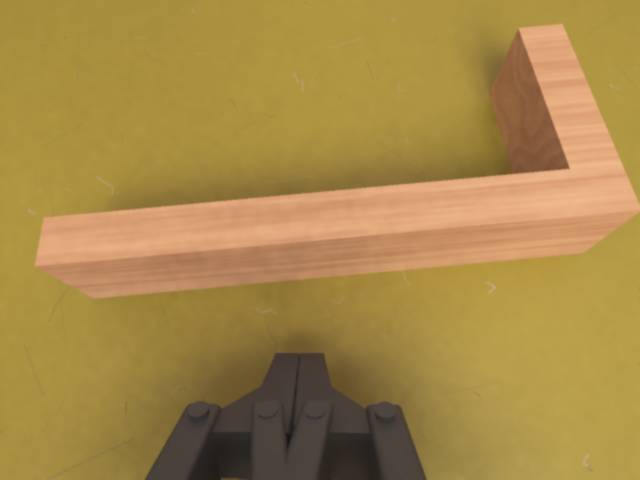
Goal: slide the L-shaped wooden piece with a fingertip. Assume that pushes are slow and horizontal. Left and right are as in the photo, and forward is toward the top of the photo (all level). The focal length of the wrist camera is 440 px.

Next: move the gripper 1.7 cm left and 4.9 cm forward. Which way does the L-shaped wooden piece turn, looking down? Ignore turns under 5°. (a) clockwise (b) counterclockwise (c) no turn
a

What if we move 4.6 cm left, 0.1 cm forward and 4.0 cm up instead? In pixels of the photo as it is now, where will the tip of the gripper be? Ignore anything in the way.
(45, 342)

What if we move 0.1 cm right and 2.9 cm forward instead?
(305, 272)

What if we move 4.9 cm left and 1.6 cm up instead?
(92, 367)

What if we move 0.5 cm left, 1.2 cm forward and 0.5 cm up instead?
(281, 327)
